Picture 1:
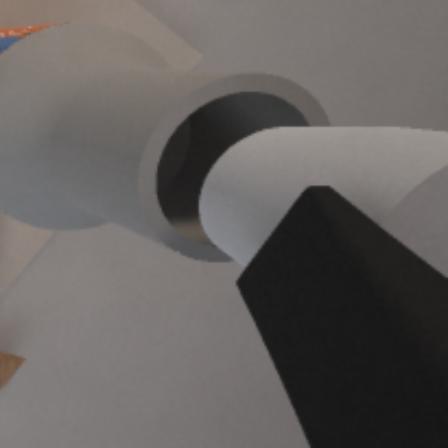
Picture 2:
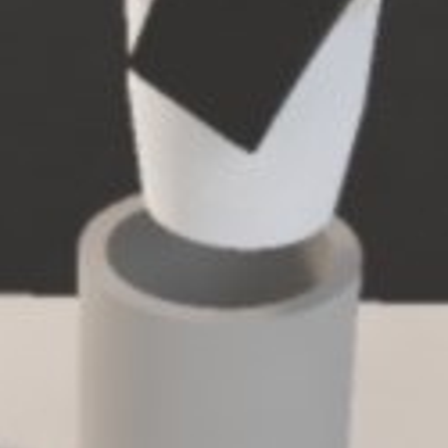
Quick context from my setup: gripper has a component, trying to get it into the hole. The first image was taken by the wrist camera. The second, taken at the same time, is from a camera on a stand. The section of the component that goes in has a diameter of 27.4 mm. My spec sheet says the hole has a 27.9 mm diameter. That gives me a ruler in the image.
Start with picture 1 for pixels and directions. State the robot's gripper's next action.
Swing the component's rear end 2° toward the top of the picture, pivoting on its leading end. Shift the component 2.4 mm toward the top of the picture. Then slide it straight in.
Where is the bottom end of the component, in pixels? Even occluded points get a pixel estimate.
(269, 195)
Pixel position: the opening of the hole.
(235, 171)
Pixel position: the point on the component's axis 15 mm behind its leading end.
(362, 224)
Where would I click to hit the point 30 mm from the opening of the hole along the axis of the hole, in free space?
(431, 219)
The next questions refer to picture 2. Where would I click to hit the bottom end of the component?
(239, 199)
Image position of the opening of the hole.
(220, 251)
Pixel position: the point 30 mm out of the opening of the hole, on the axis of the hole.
(229, 25)
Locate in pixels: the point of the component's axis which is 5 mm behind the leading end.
(241, 163)
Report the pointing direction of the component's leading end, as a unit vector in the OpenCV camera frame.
[-0.03, 0.83, 0.56]
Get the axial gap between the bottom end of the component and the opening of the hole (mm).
7.9
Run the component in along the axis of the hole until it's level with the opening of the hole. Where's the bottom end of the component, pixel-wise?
(236, 257)
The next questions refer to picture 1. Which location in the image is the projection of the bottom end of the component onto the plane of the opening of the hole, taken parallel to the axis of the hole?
(230, 184)
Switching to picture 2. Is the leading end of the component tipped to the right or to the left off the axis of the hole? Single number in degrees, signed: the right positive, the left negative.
-1
